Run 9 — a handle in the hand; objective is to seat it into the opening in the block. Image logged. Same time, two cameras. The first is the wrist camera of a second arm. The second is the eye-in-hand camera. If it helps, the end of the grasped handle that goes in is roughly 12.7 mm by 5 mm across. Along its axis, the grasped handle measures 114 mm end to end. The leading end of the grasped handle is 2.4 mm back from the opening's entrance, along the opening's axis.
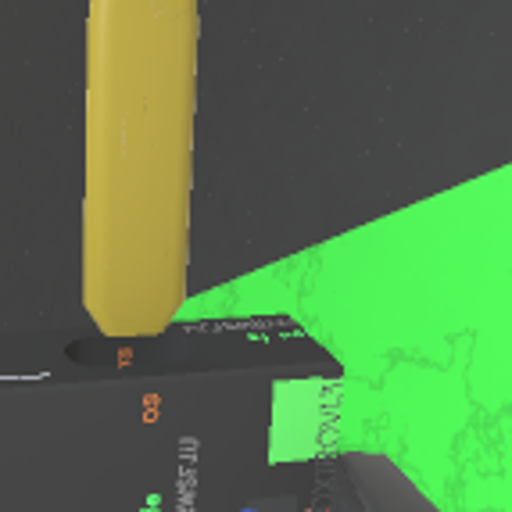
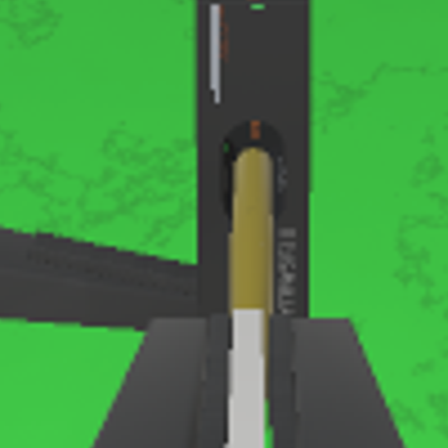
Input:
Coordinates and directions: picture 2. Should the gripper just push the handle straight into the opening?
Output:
Yes. It's lined up and straight, so guide it straight in.

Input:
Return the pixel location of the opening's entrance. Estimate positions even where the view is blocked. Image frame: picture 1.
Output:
[133, 348]

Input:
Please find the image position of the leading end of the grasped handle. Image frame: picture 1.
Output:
[133, 330]

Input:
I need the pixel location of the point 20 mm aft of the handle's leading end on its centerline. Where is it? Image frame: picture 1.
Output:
[138, 172]

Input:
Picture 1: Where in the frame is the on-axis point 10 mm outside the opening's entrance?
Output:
[135, 272]

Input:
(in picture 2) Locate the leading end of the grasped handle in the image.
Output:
[253, 181]

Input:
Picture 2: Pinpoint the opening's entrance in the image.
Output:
[253, 175]

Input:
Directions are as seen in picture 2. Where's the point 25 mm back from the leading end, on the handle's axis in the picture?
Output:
[252, 247]

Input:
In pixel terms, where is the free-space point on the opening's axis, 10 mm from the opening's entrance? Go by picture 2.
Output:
[253, 199]

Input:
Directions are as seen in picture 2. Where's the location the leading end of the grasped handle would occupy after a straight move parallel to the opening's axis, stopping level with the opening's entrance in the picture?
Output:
[253, 175]

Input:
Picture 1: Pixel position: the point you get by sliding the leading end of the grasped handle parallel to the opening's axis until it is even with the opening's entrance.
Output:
[133, 348]

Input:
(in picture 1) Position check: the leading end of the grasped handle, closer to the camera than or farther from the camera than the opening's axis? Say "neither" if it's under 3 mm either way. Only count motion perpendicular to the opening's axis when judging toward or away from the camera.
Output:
neither
